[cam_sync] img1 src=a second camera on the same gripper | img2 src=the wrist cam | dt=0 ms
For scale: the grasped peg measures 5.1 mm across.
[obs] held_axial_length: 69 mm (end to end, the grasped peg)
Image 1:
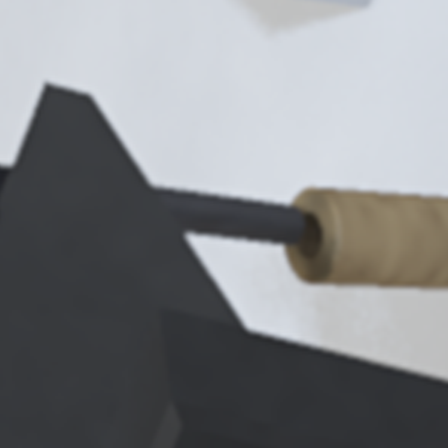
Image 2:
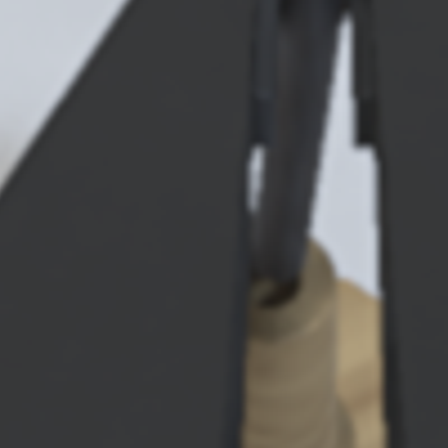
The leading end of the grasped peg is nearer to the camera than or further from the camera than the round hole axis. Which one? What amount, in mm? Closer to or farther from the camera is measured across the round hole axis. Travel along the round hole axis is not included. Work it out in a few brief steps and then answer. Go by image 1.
Image 1: tip at (290, 225), round hole at (308, 235)
Image 2: tip at (278, 255), round hole at (270, 280)
Let g be the gap along the axis, d the offset away from image 1's camera, and s the offset downward in image 1
s ≈ -1.0 mm
In image 1 it looks 2.2 mm out along the axis: 0.81 g + 0.59 d = 2.2
In image 2 it looks 0.7 mm across the axis (right is positive): -0.53 d - 0.85 s = 0.7
Solving: g = 2.5 mm, d = 0.3 mm
=> 0.3 mm further
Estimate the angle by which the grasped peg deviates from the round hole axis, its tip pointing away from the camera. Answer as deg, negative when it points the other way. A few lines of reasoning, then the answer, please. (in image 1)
If it were straight, the grasped peg would be seen about 54° from end-on
It's seen about 50° from end-on
Its tail end leans 54 - 50 = 4° nearer to the camera, so its tip points further from the camera
=> 4
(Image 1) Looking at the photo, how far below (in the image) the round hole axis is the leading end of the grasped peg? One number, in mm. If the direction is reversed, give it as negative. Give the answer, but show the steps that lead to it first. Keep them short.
Tip at (290, 225), round hole at (308, 235)
Gap along the axis ≈ 2.5 mm
Pushed straight in, it lands at (307, 226)
Its miss has a component of 8.7 px toward the top of the picture
Scale that way ≈ 8.36 px/mm
Offset = 8.7 / 8.36 = 1.0 mm
=> -1.0
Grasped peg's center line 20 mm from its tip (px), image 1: (154, 207)
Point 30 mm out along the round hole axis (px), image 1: (91, 223)
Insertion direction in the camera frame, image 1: [0.90, 0.12, 0.41]
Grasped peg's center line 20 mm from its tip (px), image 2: (296, 123)
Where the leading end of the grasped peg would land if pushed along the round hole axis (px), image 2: (278, 271)
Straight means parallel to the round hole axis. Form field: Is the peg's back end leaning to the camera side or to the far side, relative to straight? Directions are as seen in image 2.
The back end leans 2° to the camera side.
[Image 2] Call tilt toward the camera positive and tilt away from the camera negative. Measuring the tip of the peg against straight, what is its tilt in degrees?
-2°
